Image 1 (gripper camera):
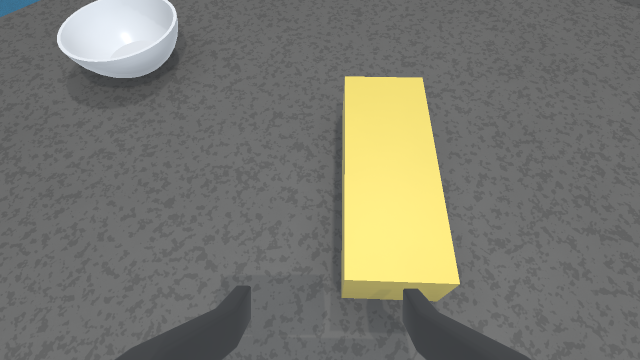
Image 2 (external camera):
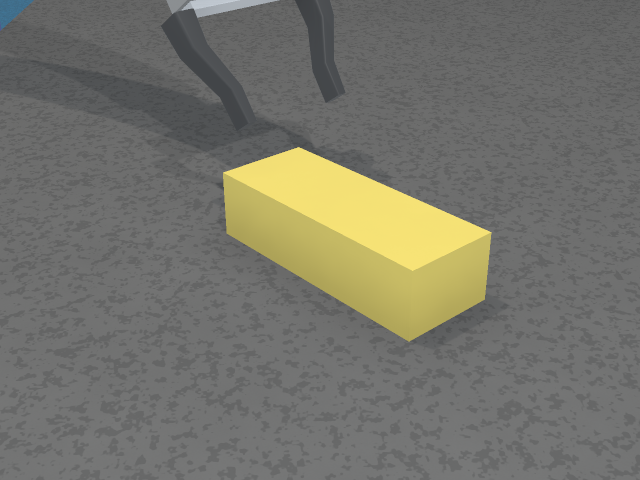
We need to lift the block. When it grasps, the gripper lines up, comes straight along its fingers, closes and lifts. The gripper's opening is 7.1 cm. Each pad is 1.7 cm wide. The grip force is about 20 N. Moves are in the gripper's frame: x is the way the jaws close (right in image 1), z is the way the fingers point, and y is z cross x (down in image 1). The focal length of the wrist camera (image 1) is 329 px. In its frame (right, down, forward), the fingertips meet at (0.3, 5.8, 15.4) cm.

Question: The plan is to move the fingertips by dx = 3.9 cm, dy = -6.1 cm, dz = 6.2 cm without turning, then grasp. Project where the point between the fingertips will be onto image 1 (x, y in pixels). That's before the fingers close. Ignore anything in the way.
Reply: (388, 171)

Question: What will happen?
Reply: It's held firmly, and lifts cleanly.

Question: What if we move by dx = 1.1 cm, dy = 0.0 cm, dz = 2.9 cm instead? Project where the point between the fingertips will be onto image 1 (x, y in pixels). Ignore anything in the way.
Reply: (346, 282)
